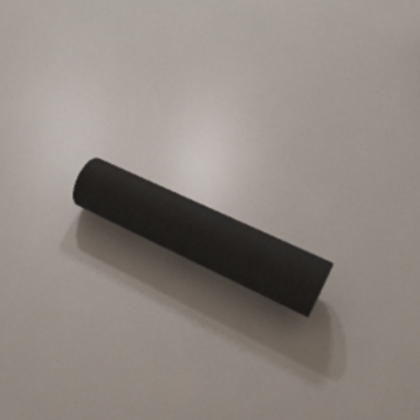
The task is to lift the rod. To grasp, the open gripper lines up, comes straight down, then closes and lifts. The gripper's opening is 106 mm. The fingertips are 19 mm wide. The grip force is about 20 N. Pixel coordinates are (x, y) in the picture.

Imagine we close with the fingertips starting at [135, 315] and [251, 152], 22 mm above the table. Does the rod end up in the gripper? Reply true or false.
false
